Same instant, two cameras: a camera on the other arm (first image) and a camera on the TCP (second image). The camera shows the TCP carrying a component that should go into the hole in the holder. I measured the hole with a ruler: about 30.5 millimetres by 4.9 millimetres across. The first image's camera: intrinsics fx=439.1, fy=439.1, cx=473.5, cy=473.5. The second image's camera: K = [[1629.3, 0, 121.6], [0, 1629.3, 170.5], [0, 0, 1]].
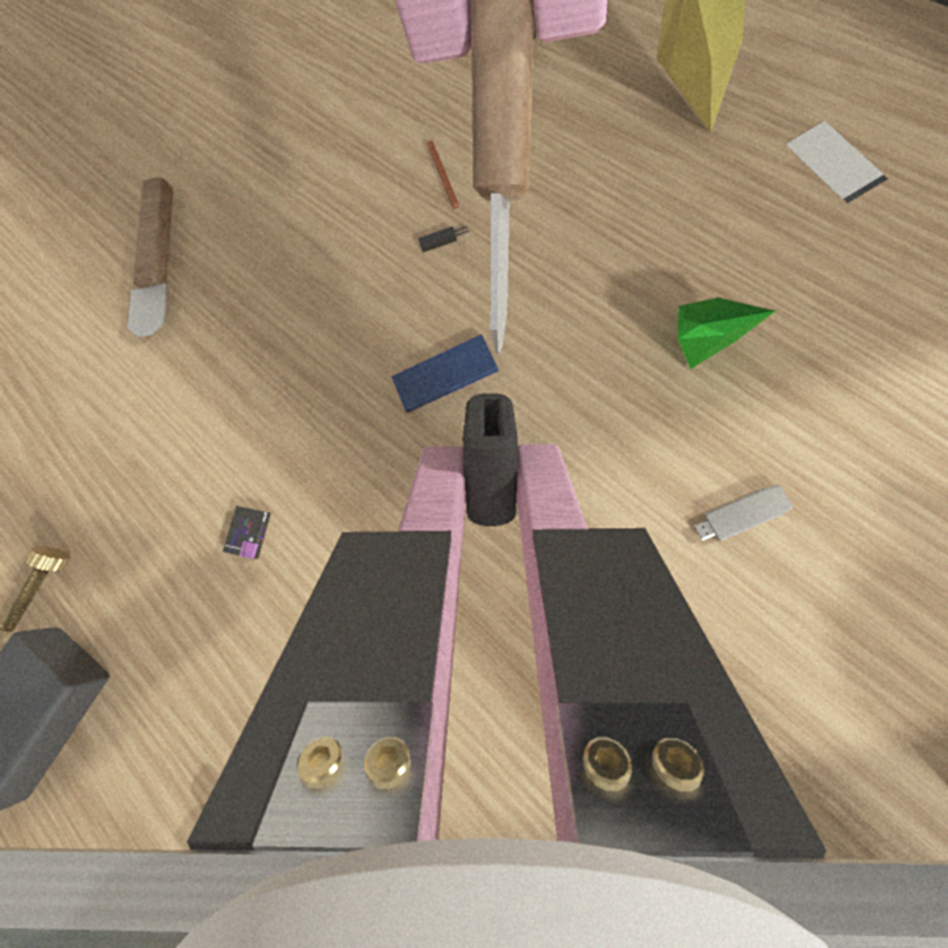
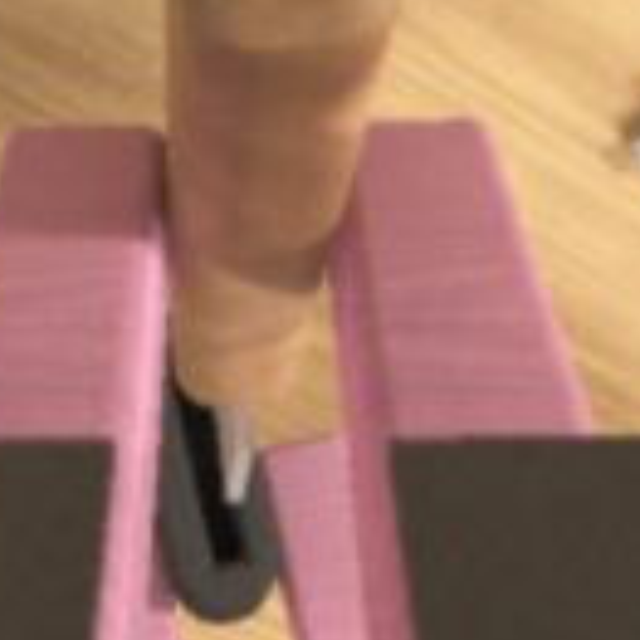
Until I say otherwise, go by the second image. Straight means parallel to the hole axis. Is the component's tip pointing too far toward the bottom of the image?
Yes
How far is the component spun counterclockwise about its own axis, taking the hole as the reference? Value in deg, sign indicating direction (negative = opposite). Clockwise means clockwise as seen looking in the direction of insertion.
-7
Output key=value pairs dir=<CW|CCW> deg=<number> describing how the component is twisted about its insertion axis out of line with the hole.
dir=CW deg=7
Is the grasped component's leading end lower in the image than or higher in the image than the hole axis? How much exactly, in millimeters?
higher, 2.8 mm
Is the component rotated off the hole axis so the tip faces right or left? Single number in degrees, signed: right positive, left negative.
-1
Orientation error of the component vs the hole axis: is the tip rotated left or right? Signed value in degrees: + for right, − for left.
-1
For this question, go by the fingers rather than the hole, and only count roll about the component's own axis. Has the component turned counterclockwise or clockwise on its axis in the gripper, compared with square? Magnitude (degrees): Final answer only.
counterclockwise, 5°
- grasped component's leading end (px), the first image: (499, 349)
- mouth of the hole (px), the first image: (491, 413)
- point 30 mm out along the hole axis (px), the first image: (489, 310)
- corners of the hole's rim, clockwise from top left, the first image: (483, 396), (498, 396), (501, 434), (483, 435)
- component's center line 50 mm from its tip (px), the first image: (502, 133)
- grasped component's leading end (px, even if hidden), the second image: (220, 403)
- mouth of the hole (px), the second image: (204, 451)
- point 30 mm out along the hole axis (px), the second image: (206, 408)
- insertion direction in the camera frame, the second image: [0.04, 0.33, 0.94]
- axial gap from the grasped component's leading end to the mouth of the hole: 18.7 mm
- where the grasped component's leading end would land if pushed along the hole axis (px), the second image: (218, 430)
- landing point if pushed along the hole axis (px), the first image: (499, 410)
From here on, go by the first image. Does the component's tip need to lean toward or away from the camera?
It needs to lean away from the camera.
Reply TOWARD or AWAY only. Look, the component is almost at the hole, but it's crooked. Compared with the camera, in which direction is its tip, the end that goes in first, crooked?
TOWARD
